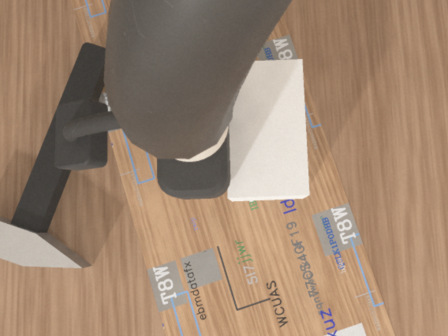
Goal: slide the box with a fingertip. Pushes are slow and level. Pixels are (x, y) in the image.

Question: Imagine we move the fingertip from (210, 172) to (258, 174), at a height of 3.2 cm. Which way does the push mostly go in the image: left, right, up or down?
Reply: right

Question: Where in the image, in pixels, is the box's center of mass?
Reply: (265, 133)

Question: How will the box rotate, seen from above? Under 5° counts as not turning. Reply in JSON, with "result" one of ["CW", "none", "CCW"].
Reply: {"result": "CCW"}
